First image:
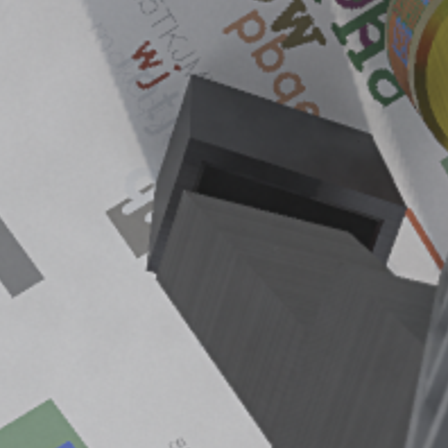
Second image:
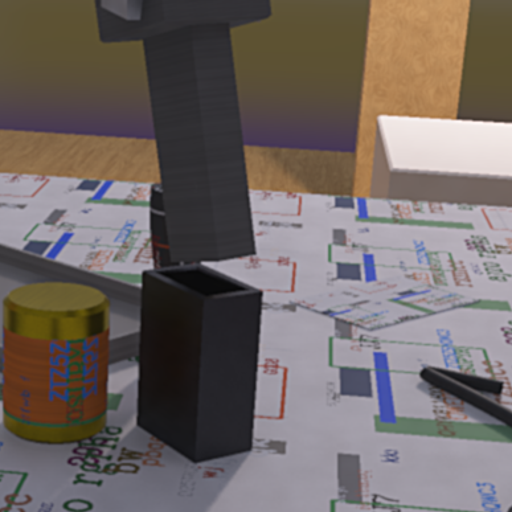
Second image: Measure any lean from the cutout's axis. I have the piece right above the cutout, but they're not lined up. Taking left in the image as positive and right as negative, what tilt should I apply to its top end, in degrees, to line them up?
-10°

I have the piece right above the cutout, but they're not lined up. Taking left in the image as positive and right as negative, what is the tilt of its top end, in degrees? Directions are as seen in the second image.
10°

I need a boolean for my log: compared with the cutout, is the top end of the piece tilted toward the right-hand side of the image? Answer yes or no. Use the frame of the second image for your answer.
no

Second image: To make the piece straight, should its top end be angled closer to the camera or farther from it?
It should be angled closer to the camera.

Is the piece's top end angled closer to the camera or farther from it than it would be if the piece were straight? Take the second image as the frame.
It's angled farther from the camera.

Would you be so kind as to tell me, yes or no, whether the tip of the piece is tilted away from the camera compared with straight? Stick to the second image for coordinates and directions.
No

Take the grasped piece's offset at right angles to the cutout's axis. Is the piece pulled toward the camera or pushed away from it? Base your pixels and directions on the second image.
pulled

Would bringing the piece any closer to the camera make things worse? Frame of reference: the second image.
Yes

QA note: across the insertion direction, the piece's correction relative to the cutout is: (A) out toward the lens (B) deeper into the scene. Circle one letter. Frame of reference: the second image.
B

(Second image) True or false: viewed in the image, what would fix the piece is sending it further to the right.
False

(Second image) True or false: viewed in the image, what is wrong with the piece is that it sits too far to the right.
True
